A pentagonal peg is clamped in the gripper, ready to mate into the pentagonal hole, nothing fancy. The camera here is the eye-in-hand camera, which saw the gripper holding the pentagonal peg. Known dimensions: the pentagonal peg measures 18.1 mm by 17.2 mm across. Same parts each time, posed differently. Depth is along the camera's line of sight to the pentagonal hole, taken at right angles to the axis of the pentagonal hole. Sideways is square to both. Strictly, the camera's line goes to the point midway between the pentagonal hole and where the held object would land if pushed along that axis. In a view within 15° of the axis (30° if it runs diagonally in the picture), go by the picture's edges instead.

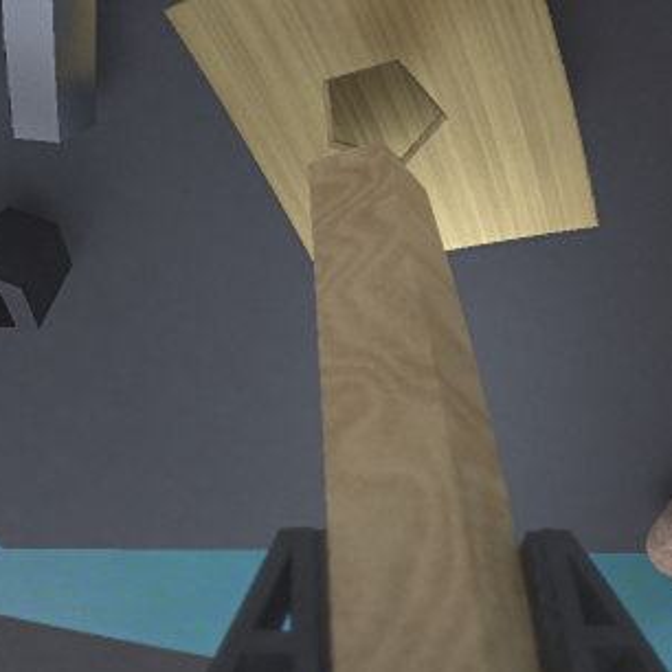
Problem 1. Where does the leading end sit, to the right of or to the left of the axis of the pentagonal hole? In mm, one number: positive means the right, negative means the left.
-0.9
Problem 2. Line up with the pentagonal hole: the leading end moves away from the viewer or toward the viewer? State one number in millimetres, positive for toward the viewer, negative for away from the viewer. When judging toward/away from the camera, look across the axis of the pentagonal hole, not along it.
-2.0
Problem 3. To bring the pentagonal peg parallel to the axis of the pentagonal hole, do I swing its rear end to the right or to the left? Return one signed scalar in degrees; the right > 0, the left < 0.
-9
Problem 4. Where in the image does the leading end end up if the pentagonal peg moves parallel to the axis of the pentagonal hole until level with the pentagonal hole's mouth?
(376, 105)

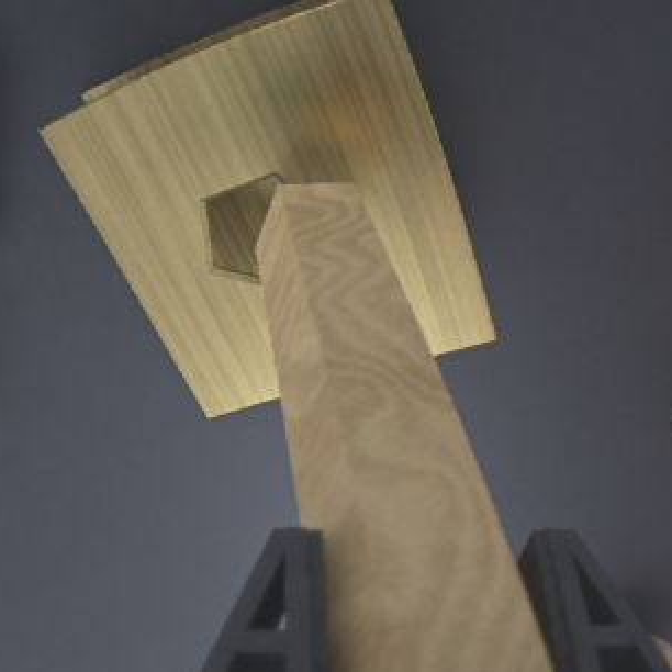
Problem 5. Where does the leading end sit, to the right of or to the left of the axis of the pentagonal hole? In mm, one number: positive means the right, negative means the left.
8.3
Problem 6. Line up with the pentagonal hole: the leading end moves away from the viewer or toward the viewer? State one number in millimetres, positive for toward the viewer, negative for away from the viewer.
-8.0
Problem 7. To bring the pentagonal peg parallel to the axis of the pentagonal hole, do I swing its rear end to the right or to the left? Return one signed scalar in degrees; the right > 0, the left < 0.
-10
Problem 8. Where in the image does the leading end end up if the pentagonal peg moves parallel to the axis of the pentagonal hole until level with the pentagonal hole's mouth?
(315, 200)

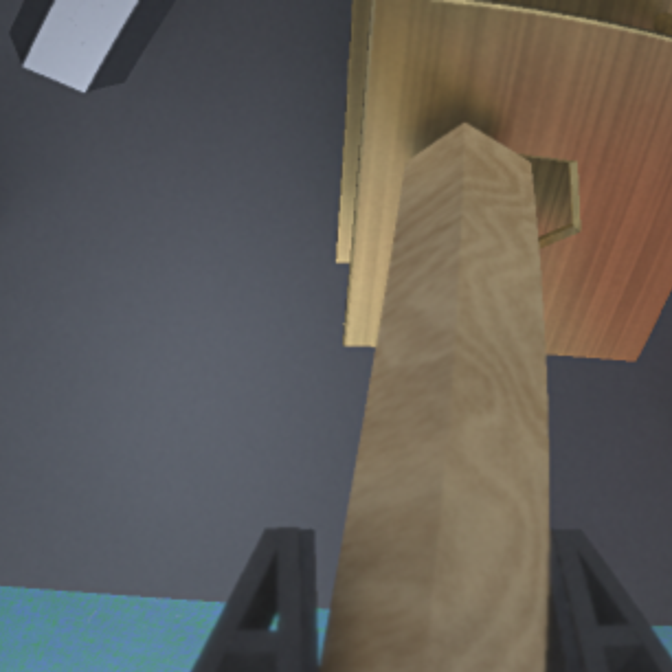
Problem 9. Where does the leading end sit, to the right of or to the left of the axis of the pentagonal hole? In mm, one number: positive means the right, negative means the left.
-5.7
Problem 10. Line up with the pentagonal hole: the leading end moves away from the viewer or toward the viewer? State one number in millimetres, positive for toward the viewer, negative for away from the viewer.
-11.8
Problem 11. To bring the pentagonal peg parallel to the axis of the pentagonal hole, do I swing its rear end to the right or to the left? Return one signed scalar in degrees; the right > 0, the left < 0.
10
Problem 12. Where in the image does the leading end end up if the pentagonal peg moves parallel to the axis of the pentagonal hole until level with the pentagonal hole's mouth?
(463, 160)

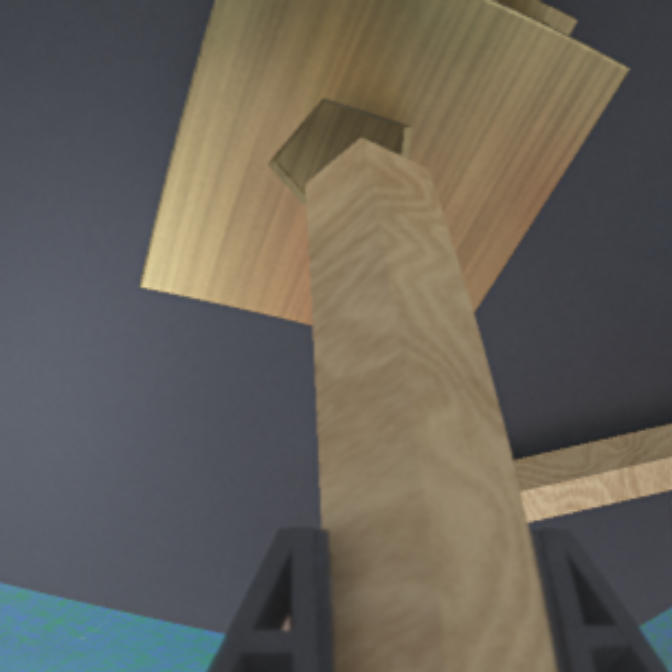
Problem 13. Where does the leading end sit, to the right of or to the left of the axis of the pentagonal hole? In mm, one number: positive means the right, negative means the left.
2.8
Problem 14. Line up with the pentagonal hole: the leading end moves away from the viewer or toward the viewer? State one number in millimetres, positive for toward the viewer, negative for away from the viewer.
0.9
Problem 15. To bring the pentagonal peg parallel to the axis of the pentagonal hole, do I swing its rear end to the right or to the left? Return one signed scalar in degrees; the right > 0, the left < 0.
0
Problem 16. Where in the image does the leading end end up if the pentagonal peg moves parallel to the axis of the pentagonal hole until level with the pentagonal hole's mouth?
(363, 166)

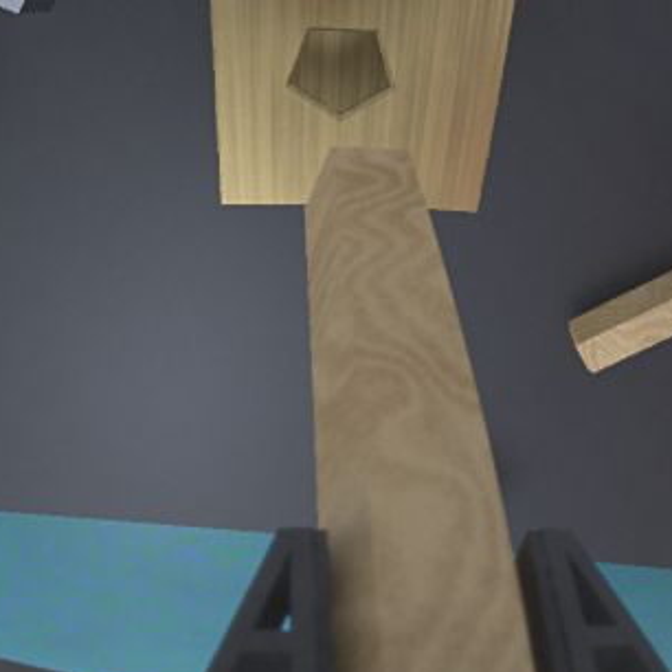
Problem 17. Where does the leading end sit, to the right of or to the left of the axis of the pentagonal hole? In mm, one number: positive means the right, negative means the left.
0.0
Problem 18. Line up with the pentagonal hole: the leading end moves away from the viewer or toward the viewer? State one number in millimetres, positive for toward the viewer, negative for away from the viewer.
0.0
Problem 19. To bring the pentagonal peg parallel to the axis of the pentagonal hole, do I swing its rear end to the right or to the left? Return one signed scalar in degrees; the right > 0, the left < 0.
0
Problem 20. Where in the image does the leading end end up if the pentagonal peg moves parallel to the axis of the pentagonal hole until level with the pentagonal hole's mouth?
(342, 71)
